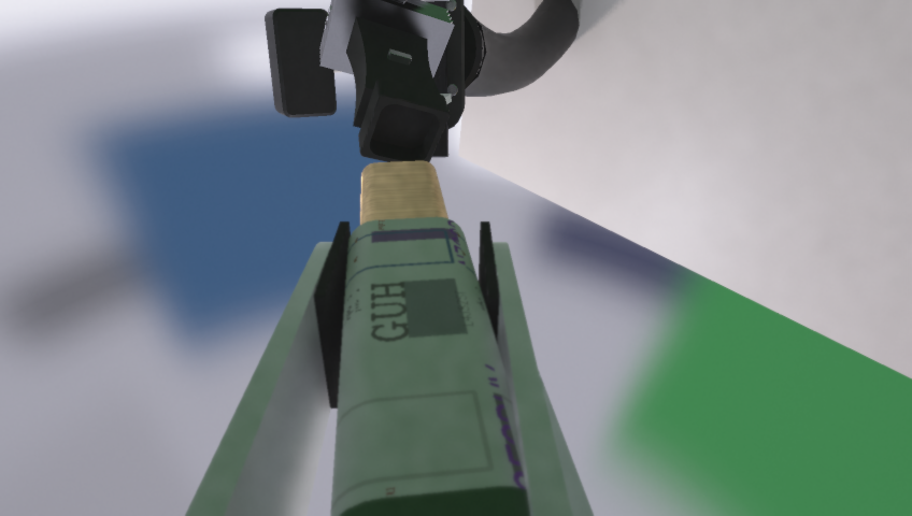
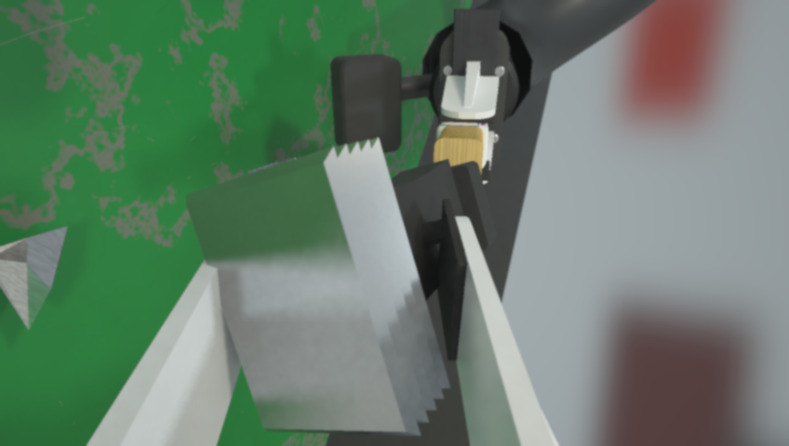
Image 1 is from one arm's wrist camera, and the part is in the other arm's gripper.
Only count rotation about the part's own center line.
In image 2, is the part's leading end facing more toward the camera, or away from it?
Away

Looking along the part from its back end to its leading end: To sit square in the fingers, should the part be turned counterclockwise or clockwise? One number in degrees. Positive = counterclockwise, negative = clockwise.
-18
